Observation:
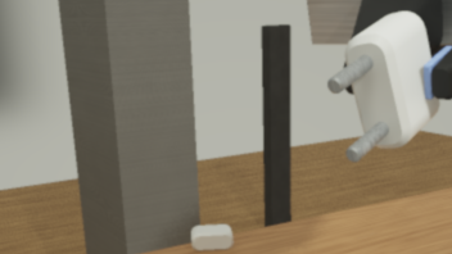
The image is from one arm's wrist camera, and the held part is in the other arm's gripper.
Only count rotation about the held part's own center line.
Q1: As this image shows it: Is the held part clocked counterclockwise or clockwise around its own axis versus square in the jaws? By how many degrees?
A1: 10° counterclockwise
